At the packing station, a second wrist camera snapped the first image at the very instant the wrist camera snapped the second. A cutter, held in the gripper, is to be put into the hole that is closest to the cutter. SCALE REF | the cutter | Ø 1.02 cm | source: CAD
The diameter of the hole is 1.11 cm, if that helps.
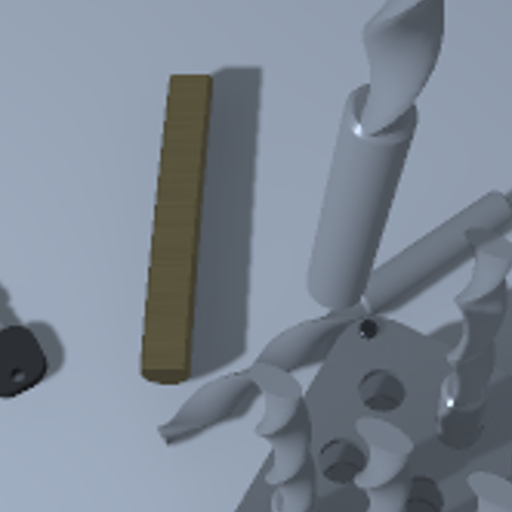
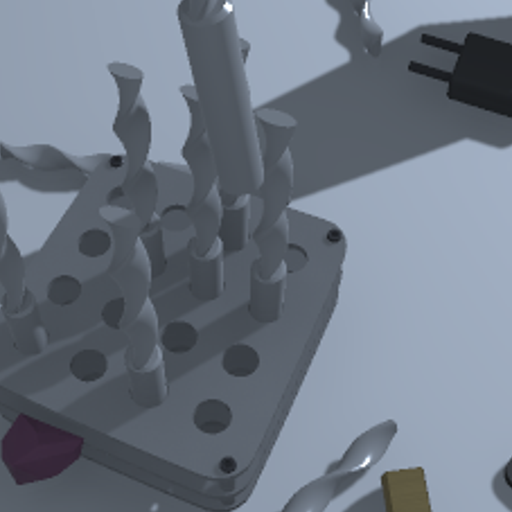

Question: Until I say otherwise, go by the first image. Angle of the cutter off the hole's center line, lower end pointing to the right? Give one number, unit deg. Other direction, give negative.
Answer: -8
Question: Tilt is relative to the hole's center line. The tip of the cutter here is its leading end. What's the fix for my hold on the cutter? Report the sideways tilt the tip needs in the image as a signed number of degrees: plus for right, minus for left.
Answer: 8°
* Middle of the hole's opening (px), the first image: (342, 460)
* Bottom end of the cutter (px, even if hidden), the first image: (335, 285)
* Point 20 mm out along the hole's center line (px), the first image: (340, 428)
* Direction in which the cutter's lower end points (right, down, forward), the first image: [-0.23, 0.51, 0.83]
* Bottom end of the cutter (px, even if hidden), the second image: (241, 180)
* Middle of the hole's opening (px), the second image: (240, 360)
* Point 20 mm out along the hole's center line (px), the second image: (241, 327)
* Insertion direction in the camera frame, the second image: [0.03, 0.73, 0.69]
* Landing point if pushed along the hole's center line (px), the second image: (239, 360)
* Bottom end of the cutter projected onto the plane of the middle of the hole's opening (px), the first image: (343, 460)
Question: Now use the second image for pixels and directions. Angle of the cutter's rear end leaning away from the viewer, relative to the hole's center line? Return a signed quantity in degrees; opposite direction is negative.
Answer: 0
